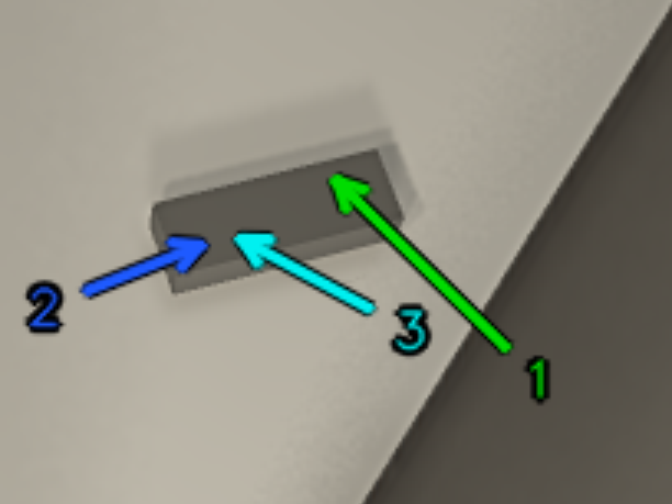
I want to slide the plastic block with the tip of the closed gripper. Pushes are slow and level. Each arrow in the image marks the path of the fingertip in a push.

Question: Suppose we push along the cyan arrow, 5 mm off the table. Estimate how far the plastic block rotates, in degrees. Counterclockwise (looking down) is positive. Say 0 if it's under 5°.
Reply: -19
